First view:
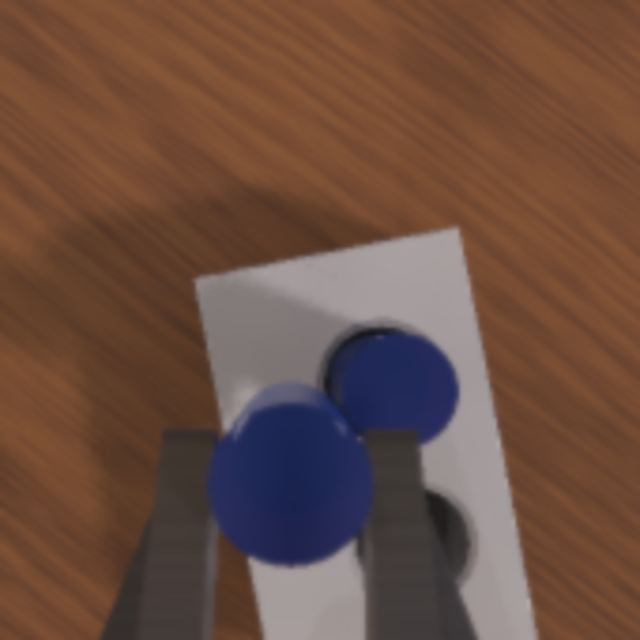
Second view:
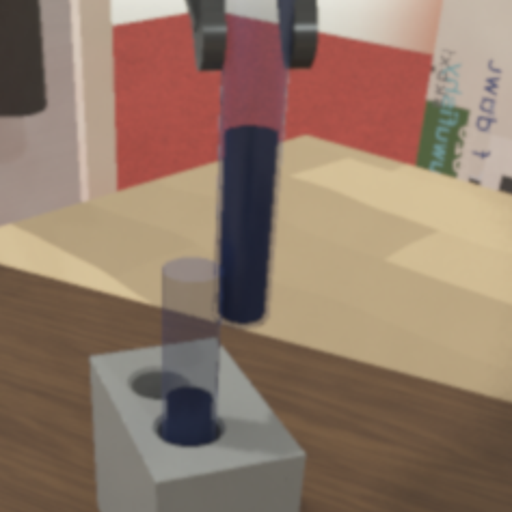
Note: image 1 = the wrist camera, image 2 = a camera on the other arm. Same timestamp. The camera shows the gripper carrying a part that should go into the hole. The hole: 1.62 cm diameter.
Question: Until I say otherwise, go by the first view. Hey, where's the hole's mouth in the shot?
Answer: (413, 545)

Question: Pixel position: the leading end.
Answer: (290, 436)

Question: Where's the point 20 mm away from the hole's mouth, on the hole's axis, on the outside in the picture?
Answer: (423, 562)

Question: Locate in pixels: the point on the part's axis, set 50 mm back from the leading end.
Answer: (290, 463)

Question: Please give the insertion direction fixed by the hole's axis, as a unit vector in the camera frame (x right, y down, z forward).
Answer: [0.03, 0.10, 0.99]

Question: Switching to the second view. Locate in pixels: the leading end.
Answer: (240, 317)

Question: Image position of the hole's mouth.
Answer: (161, 382)

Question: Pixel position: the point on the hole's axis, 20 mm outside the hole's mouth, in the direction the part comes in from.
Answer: (161, 314)

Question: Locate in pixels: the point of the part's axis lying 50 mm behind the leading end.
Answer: (253, 96)

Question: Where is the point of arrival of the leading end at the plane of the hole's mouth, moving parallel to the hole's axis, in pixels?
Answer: (235, 411)

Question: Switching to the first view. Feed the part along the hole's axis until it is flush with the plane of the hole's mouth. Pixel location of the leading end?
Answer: (290, 426)

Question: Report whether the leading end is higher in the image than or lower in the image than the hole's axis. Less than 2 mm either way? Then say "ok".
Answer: higher

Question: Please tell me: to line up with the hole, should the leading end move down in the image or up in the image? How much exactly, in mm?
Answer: down, 16.9 mm

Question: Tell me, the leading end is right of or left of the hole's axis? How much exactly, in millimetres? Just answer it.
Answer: left, 17.3 mm

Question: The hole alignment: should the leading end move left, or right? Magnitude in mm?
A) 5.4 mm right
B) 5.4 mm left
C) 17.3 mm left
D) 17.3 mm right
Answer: D

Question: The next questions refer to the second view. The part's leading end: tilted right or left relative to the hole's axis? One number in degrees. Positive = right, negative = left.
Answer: 0

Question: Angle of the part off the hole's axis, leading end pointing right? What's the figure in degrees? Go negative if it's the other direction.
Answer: 0
